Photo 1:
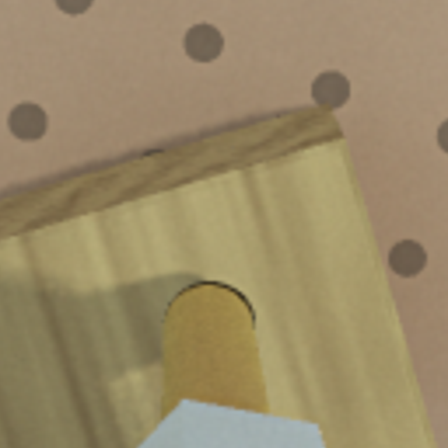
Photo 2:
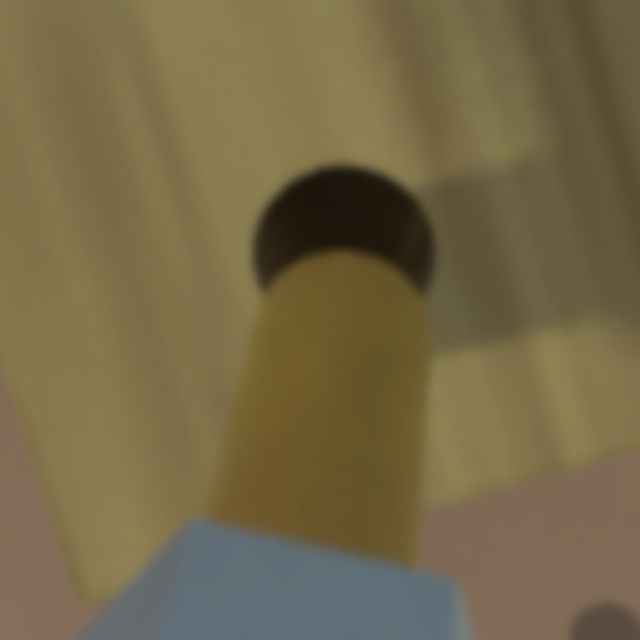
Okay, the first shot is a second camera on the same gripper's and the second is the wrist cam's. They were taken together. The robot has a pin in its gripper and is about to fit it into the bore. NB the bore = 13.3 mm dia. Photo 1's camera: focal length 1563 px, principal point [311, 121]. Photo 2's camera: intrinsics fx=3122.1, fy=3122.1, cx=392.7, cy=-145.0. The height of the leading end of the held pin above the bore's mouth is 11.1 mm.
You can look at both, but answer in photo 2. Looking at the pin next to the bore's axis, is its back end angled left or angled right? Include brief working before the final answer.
Tip at [342, 339]
50 mm back along its center line: [294, 631]
If it were straight, that would be at [330, 629]
The difference has a component of 36.2 px left
At about 19.07 px/mm, that's 36.2 / 19.07 = 1.9 mm
Its back end leans asin(1.9 / 50) = 2° that way, so its tip points right
=> left
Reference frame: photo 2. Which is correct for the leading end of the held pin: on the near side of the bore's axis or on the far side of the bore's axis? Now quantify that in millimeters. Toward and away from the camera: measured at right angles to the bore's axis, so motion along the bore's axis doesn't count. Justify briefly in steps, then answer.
Photo 2: tip at [342, 339], bore at [343, 254]
Photo 1: tip at [208, 328], bore at [209, 326]
Let g be the gap along the axis, d the offset away from photo 2's camera, and s the offset to the right in photo 2
s ≈ 0.2 mm
In photo 2 it looks 5.8 mm out along the axis: 0.28 g + 0.96 d = 5.8
In photo 1 it looks 0.4 mm out along the axis: 0.28 g - 0.96 d + 0.01 s = 0.4
Solving: g = 11.1 mm, d = 2.8 mm
=> 2.8 mm to the far side
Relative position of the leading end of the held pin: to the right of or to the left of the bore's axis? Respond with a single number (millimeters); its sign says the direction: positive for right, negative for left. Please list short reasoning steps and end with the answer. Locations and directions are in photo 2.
Tip at [342, 339], bore at [343, 254]
Gap along the axis ≈ 11.1 mm
Pushed straight in, it lands at [344, 292]
Its miss has a component of 2.2 px right
Scale that way ≈ 13.95 px/mm
Offset = 2.2 / 13.95 = 0.2 mm
=> +0.2
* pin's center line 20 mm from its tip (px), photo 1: [212, 373]
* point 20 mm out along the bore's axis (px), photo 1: [207, 368]
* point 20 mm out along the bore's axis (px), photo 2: [340, 339]
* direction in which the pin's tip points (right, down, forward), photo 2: [0.03, -0.15, 0.99]
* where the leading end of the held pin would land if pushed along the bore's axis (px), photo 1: [209, 307]
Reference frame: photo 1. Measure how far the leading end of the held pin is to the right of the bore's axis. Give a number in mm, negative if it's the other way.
-0.2
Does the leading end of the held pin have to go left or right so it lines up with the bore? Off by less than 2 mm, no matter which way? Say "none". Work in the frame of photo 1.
none
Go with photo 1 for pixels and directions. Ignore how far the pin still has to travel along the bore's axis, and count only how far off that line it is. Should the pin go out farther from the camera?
Yes
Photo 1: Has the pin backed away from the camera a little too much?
No
